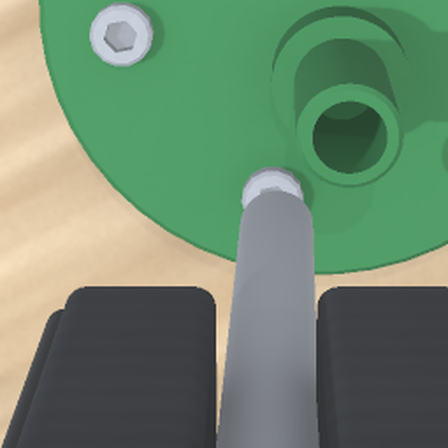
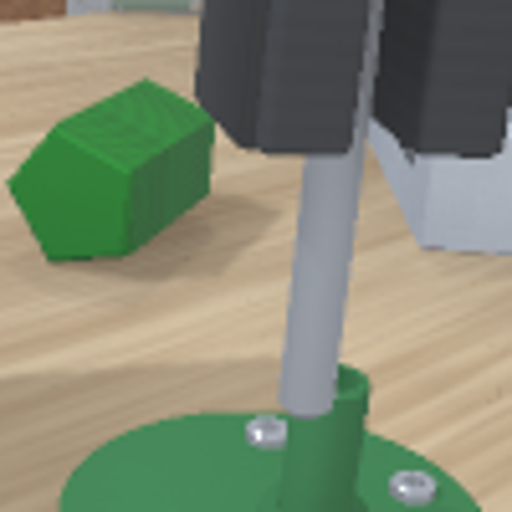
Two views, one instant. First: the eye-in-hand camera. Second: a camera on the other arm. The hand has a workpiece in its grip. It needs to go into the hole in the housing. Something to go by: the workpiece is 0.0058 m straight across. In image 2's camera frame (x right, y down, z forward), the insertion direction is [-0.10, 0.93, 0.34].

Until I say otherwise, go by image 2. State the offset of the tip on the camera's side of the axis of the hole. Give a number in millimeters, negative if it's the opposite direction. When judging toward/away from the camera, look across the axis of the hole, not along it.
8.6
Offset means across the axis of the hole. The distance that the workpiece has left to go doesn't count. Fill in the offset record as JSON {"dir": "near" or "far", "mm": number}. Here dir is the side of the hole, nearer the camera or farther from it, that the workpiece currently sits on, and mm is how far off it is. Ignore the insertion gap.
{"dir": "near", "mm": 8.6}
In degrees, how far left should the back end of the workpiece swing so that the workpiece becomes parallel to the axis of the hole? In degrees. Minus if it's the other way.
-1
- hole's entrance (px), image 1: (350, 137)
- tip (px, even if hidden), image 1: (276, 220)
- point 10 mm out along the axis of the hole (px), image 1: (356, 176)
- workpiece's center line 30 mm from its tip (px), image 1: (270, 390)
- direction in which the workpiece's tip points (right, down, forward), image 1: [0.00, -0.20, 0.98]
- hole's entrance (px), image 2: (333, 377)
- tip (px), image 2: (304, 410)
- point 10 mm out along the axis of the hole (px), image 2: (344, 294)
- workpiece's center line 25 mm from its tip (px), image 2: (331, 182)
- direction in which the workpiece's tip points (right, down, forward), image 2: [-0.09, 0.93, 0.34]
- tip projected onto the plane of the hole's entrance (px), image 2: (304, 412)
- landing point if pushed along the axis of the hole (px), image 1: (276, 220)
